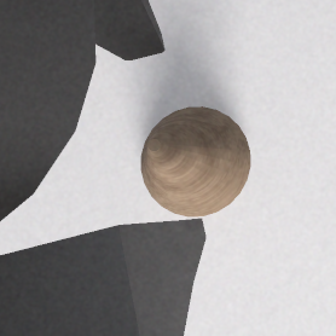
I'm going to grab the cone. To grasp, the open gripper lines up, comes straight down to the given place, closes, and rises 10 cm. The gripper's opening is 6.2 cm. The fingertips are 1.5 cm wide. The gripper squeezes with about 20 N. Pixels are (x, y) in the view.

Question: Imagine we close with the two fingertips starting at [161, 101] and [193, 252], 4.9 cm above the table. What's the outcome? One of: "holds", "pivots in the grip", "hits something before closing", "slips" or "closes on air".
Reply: holds
